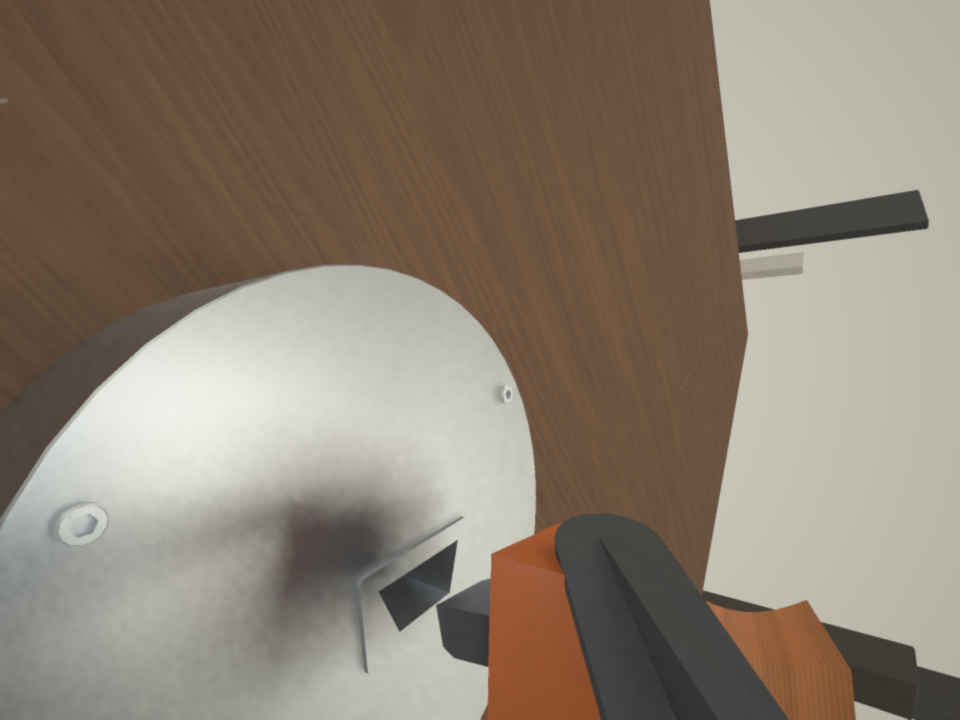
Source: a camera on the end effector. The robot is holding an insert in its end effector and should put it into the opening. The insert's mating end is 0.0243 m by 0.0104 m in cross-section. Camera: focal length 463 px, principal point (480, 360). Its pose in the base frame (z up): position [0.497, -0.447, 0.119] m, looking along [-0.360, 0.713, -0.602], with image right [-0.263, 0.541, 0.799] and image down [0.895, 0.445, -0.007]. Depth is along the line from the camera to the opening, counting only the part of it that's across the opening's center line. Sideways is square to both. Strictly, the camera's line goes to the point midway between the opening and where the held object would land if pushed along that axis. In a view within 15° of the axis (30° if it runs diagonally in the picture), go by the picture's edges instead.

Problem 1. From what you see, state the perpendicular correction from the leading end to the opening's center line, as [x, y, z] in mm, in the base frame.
[-1.9, 1.8, 0.0]
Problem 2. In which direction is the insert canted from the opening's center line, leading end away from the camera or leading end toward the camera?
Toward
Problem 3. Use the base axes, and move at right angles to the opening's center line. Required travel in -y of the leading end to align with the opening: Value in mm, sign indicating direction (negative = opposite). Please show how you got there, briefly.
Move down in the image ≈ -2.1 mm, along [0.99, -0.14, 0.00]
Move away from the camera ≈ 1.5 mm, along [0.14, 0.99, 0.00]
y: -2.1 × -0.14 + 1.5 × 0.99 = 1.8 mm
Final answer: -1.8
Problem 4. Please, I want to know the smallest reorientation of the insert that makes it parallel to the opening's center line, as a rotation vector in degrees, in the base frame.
[8, 7, 0]
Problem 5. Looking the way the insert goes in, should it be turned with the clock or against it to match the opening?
Against it
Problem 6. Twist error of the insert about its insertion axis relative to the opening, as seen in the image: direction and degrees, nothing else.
clockwise 16°
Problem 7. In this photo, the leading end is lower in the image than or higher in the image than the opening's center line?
Lower
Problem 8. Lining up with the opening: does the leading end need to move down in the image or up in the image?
Up
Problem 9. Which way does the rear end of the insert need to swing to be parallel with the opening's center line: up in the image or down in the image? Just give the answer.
Down
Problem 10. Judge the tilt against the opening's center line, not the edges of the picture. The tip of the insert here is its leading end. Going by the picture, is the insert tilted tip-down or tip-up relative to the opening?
tip-down
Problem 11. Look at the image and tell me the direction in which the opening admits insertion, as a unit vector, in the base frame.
[0.00, 0.00, -1.00]
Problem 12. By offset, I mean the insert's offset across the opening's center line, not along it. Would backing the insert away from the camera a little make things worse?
No
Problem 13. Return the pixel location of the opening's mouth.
(424, 587)
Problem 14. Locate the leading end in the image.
(459, 613)
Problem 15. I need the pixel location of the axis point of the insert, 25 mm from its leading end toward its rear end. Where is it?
(574, 637)
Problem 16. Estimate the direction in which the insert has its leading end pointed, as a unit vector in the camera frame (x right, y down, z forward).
[-0.89, 0.06, 0.44]
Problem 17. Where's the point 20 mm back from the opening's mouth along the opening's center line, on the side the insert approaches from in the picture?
(493, 614)
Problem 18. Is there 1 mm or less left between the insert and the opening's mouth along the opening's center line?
No
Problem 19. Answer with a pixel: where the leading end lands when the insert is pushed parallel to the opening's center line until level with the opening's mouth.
(416, 595)
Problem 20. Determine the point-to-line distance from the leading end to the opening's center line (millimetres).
2.6 mm
